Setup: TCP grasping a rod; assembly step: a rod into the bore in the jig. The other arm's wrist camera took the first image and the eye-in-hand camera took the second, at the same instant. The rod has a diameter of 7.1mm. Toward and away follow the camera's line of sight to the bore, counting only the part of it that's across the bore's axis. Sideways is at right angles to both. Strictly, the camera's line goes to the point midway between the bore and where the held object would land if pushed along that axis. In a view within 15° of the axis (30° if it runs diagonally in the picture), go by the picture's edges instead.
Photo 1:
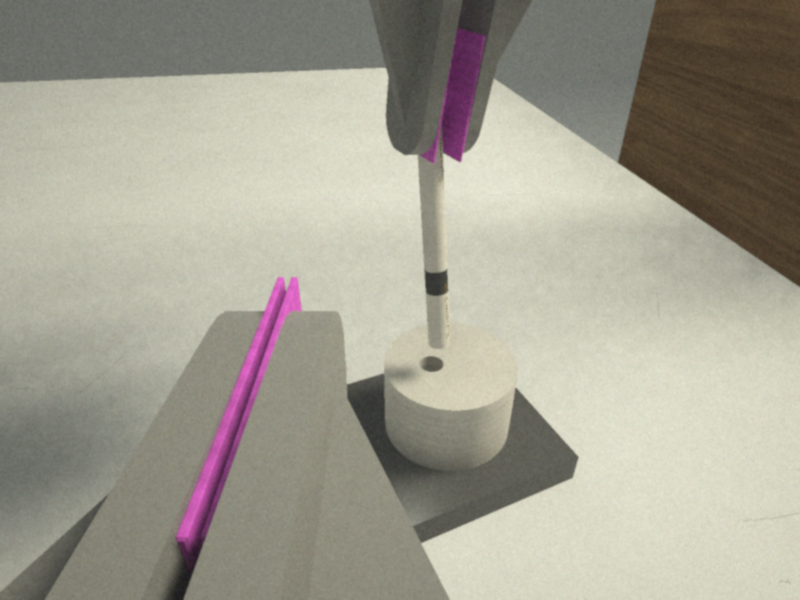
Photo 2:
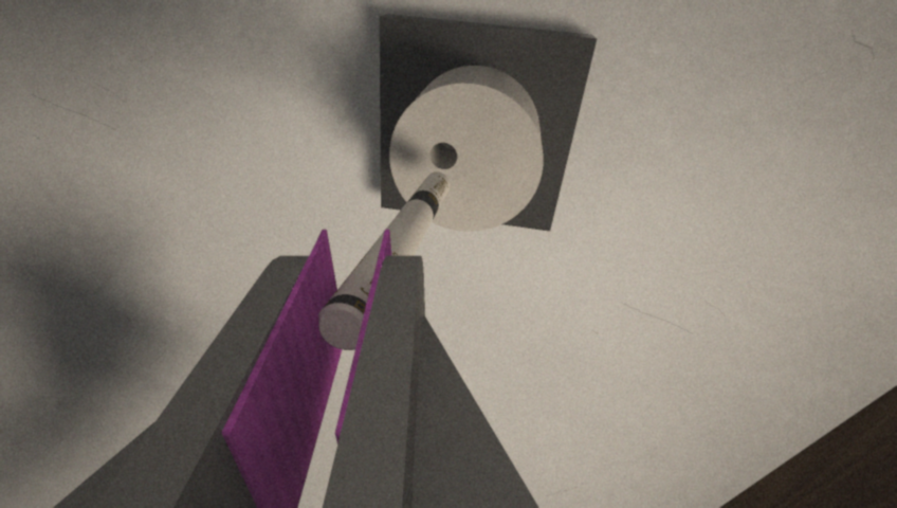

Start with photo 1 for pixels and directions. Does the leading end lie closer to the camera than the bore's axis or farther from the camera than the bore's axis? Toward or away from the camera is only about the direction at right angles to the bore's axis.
Closer
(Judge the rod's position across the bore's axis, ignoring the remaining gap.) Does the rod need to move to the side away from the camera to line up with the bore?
Yes
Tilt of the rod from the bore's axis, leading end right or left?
Right
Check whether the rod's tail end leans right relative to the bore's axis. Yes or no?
No
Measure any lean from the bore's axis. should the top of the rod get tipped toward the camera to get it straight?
yes
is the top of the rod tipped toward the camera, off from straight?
no
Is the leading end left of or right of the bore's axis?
Right
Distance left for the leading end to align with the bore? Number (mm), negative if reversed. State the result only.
+2.3
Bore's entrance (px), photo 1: (431, 363)
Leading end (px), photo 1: (439, 344)
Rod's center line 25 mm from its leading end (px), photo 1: (436, 275)
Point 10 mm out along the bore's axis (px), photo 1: (432, 341)
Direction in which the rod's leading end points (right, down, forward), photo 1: [0.07, 0.89, 0.46]
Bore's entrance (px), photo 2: (443, 156)
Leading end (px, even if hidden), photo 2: (437, 183)
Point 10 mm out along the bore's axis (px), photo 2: (438, 168)
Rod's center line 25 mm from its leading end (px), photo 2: (419, 211)
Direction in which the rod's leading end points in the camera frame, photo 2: [0.15, -0.40, 0.91]
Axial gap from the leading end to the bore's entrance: 11.4 mm
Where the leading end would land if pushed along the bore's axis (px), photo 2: (443, 169)
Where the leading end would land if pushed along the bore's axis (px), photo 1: (438, 370)
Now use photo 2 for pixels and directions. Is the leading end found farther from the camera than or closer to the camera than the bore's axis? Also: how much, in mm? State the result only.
3.7 mm farther
